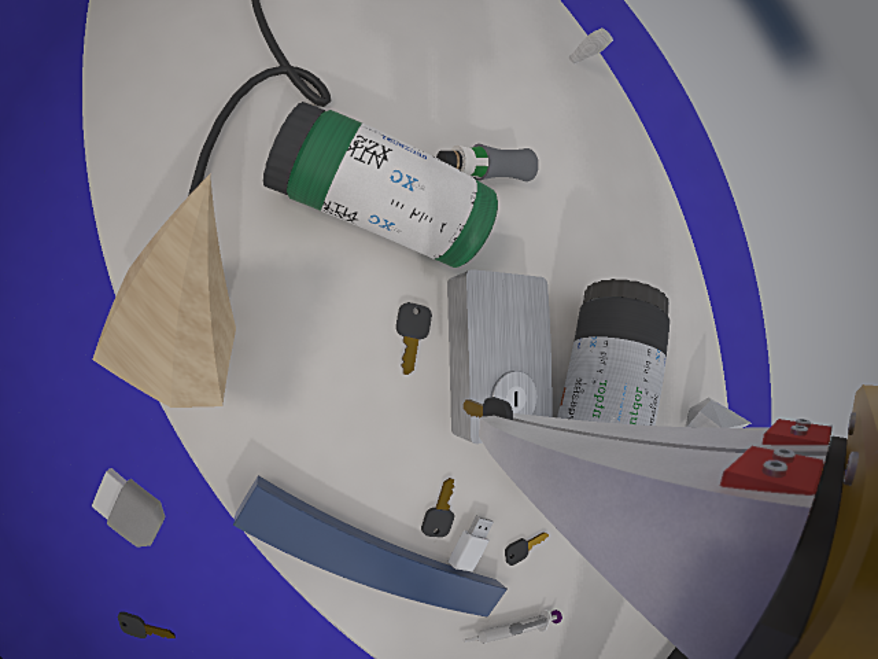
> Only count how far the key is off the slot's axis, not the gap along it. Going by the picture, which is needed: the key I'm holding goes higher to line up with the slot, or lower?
higher

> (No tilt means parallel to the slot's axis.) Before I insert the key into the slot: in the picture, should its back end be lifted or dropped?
Lifted

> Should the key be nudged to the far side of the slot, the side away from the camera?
Yes

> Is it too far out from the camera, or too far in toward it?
Too far in toward the camera, 32.3 mm.
